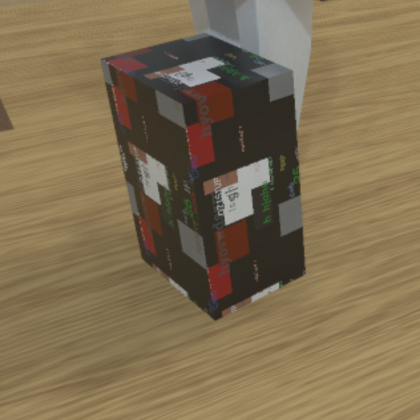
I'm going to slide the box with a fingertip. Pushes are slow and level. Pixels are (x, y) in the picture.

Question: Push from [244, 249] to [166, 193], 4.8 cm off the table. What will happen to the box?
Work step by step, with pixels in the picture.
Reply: In the picture, it goes mostly left.
The center of mass is at [209, 174].
The push's line passes below the center of mass.
Pushing left, below the center of mass, turns it clockwise.
Answer: It slides, and turns clockwise by about 30° (seen from above).
